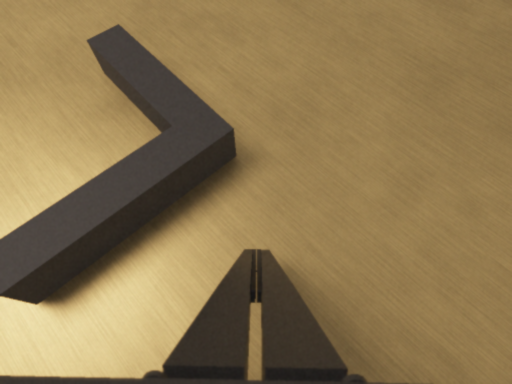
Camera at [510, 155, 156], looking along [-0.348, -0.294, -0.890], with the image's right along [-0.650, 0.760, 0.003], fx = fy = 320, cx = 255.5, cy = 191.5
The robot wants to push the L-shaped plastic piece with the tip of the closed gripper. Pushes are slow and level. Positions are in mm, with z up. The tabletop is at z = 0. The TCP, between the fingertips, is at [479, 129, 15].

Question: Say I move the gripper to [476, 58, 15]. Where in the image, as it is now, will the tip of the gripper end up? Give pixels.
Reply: [157, 162]

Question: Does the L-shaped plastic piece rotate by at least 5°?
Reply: No.
